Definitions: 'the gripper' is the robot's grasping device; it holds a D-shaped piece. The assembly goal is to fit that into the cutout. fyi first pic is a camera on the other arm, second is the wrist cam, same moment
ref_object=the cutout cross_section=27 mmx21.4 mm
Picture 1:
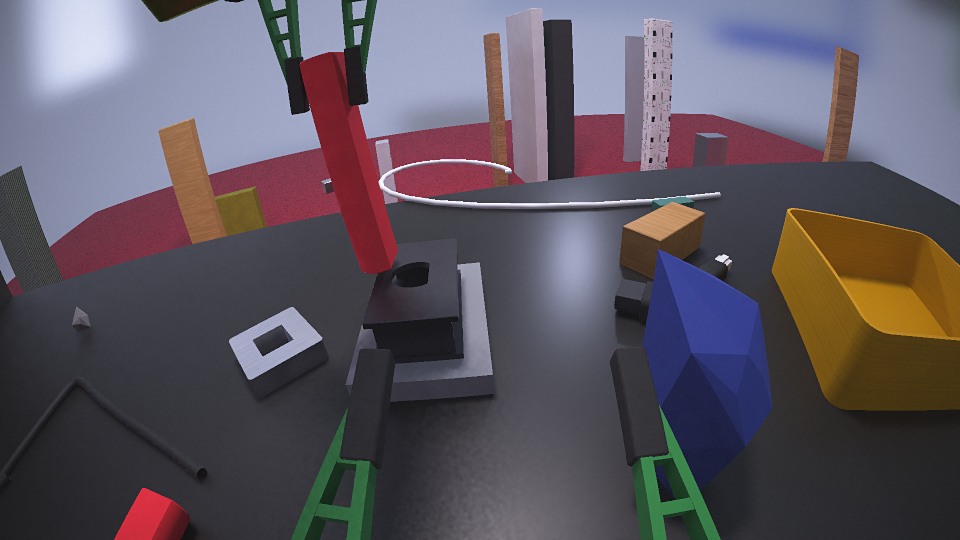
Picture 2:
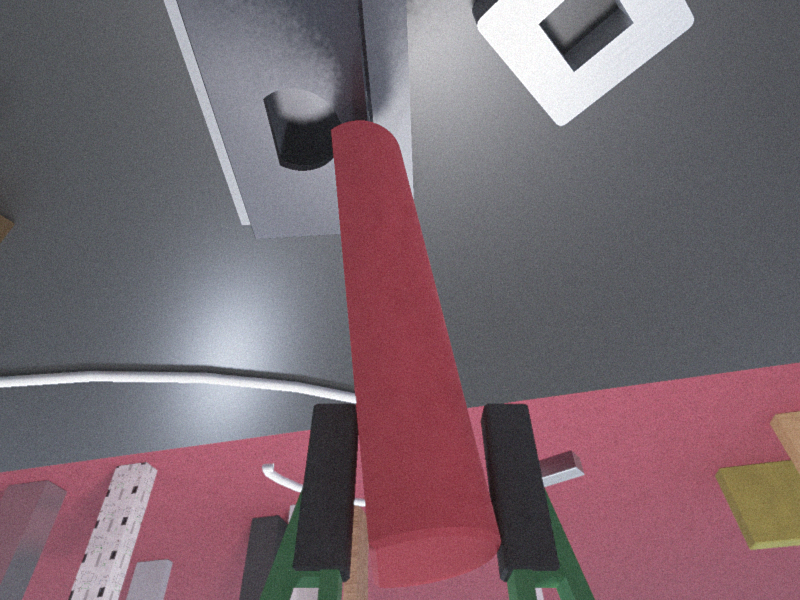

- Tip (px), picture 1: [382, 262]
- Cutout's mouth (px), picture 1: [414, 274]
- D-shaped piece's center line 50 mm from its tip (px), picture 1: [356, 178]
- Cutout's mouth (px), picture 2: [297, 132]
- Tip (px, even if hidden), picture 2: [358, 159]
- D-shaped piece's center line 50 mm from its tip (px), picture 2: [376, 272]
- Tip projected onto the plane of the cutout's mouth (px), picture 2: [359, 149]
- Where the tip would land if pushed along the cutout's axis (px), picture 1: [384, 270]

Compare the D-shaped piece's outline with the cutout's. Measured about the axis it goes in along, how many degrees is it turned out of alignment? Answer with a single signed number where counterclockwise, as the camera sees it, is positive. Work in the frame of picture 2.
-2.9 degrees

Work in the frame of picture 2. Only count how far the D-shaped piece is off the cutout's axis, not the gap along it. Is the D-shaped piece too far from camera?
Yes

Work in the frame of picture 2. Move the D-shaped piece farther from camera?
No

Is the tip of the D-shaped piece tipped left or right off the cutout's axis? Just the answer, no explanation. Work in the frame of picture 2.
Left

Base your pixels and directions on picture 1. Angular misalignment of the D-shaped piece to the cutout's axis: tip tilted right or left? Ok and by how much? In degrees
Right, 5.5 degrees

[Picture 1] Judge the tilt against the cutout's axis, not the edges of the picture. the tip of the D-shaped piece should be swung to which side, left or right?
left
